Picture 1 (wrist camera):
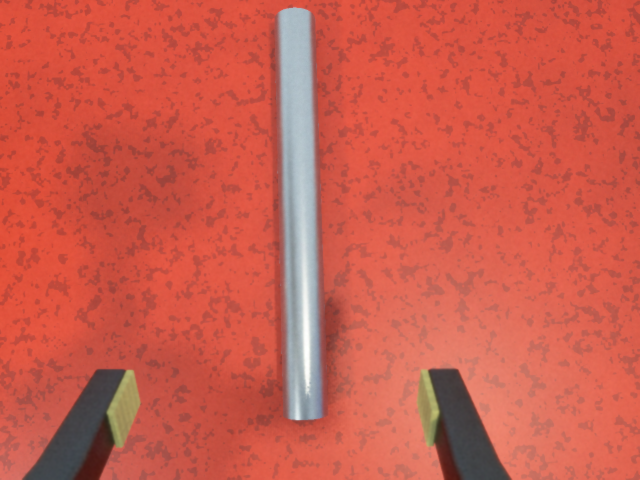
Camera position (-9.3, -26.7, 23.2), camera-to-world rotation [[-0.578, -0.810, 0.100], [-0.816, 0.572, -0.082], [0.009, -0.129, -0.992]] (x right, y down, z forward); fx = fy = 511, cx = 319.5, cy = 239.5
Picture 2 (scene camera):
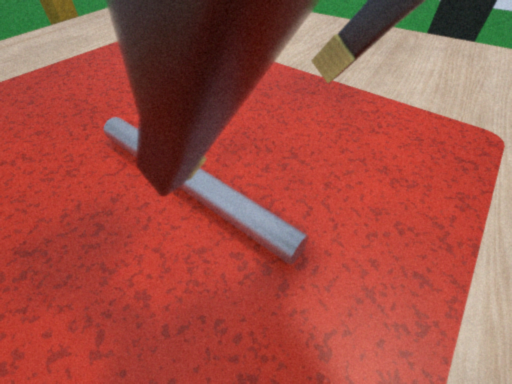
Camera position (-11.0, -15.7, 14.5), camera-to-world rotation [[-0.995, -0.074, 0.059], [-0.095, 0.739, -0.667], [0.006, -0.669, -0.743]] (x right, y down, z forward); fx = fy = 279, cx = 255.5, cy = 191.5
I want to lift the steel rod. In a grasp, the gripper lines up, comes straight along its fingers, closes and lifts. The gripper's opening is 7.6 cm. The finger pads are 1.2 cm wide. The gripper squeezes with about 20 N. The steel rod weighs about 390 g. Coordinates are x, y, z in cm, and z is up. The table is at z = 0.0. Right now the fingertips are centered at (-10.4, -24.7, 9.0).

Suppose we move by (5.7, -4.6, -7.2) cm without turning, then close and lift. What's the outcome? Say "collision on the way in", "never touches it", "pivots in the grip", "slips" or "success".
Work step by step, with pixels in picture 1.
Open fingertips: (213, 184) and (391, 185)
Their height above the table: 1.8 cm
Way in: clear.
The fingers overlap it by 0.5 cm from their tips.
They meet a corner or a slope.
That's too steep for friction to hold.
Answer: slips

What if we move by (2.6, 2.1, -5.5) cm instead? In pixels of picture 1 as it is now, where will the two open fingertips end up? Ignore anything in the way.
(104, 339) and (305, 339)

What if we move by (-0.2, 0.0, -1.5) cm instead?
(158, 384) and (412, 383)

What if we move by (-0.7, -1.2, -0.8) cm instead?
(196, 377) and (461, 376)
